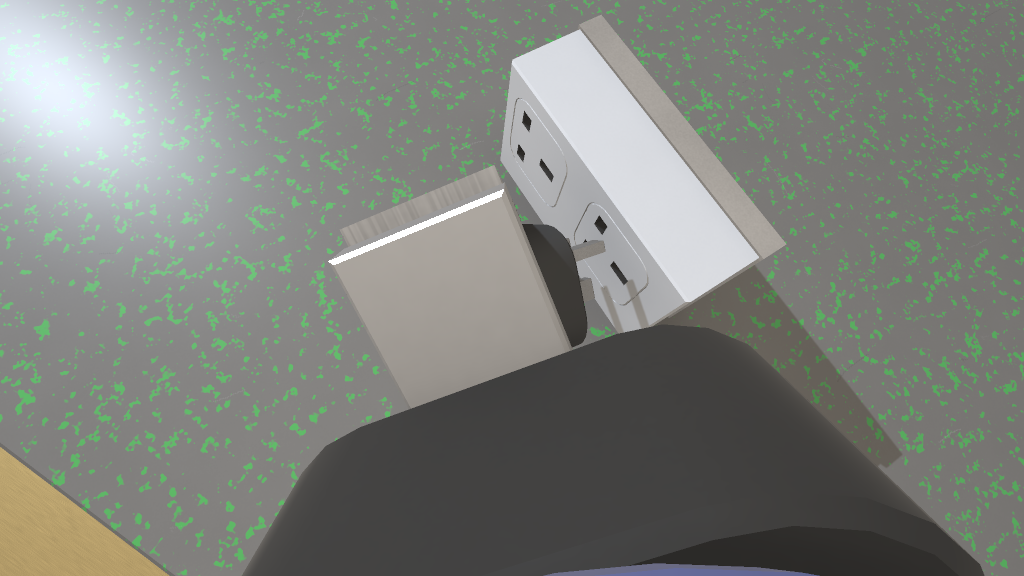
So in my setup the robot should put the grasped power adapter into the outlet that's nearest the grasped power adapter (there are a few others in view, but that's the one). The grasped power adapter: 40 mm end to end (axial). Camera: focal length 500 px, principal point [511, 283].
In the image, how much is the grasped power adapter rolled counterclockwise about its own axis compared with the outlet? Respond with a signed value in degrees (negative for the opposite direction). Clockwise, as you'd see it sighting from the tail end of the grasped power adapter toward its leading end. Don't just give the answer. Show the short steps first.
Across its leading end, its midline runs from [581, 238] to [592, 297]
Matched to the outlet, that would run from [573, 242] to [601, 295]
So it's rolled about 31° clockwise
=> -31

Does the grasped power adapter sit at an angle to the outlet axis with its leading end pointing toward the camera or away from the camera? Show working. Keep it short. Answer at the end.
Leading end at [587, 268]
10 mm back along its center line: [564, 276]
If it were straight, that would be at [565, 281]
The difference has a component of 1.6 px toward the camera
At about 0.89 px/mm, that's 1.6 / 0.89 = 1.8 mm
Its tail end leans asin(1.8 / 10) = 10° that way, so its leading end points away from the camera
=> away

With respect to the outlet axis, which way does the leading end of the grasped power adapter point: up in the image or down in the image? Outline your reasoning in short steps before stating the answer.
Leading end at [587, 268]
10 mm back along its center line: [564, 276]
If it were straight, that would be at [565, 281]
The difference has a component of 4.5 px up in the image
At about 2.72 px/mm, that's 4.5 / 2.72 = 1.7 mm
Its tail end leans asin(1.7 / 10) = 10° that way, so its leading end points down in the image
=> down

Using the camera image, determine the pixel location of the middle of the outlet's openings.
[607, 257]

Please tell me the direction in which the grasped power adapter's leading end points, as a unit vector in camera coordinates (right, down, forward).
[0.87, -0.30, 0.39]

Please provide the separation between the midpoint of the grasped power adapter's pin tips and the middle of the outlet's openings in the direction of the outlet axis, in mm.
9.8 mm

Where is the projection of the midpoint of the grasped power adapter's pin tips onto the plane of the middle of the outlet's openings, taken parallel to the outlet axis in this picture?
[608, 256]

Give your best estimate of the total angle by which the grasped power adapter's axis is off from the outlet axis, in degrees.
14 degrees
